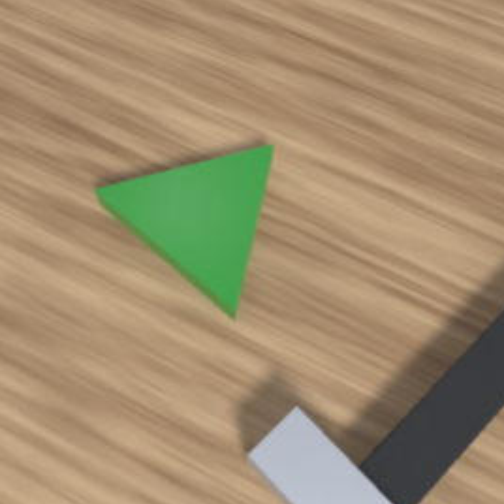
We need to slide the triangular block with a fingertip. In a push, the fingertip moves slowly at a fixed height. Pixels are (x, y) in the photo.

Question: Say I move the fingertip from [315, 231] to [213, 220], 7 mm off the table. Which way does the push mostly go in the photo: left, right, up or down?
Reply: left

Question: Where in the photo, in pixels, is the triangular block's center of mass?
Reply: [201, 218]

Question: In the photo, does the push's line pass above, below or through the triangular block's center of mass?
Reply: Through it

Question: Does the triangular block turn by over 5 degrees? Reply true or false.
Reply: false
